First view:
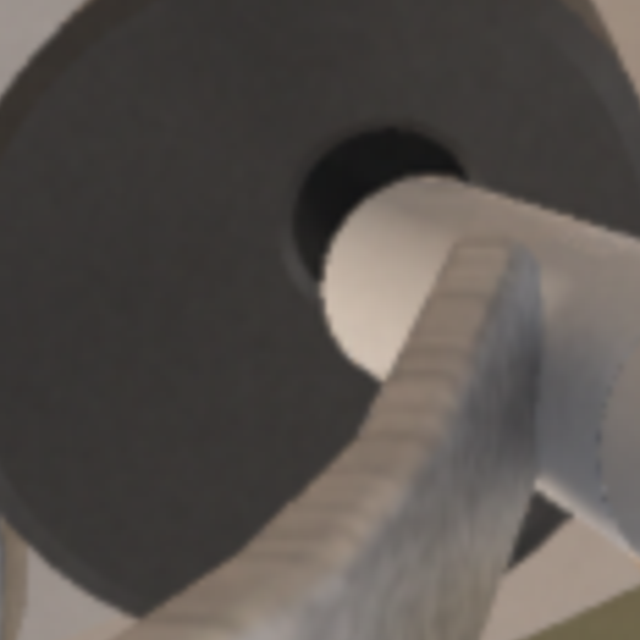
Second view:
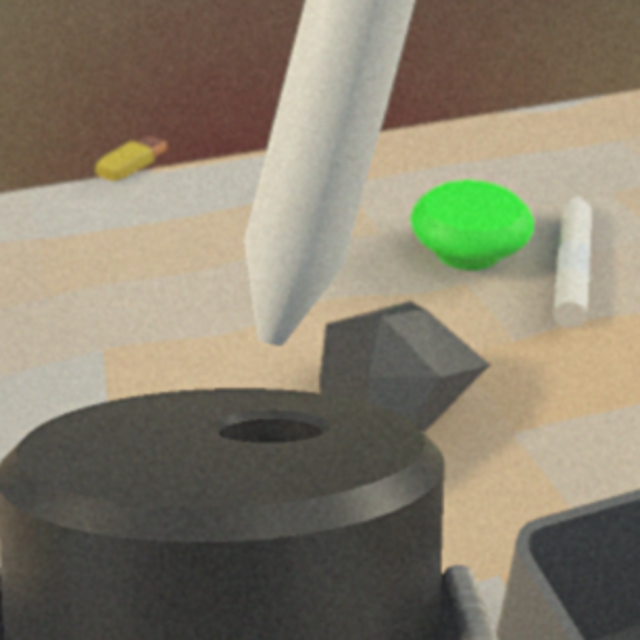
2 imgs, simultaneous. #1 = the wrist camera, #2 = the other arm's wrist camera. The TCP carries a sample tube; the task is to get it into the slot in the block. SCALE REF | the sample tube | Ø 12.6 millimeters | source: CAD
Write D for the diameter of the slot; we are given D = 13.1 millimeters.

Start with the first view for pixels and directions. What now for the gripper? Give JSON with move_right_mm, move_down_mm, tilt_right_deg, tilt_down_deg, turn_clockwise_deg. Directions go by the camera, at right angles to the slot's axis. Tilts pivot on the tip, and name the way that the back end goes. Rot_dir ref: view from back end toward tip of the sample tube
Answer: {"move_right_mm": 0.0, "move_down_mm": 0.0, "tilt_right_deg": -14, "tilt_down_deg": 7, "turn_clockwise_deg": 0}
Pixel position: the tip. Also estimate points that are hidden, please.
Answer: (382, 258)
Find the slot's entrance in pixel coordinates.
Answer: (384, 221)
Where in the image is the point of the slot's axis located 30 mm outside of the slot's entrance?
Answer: (377, 342)
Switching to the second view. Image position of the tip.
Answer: (270, 342)
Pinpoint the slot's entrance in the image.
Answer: (270, 425)
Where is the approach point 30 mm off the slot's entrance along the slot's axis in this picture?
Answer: (269, 183)
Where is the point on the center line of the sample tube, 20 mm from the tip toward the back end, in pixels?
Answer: (311, 184)
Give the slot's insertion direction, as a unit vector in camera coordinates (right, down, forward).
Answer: [0.00, 0.99, 0.17]
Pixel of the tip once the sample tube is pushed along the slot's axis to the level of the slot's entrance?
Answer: (270, 425)
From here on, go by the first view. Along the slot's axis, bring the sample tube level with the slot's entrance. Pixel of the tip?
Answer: (384, 220)
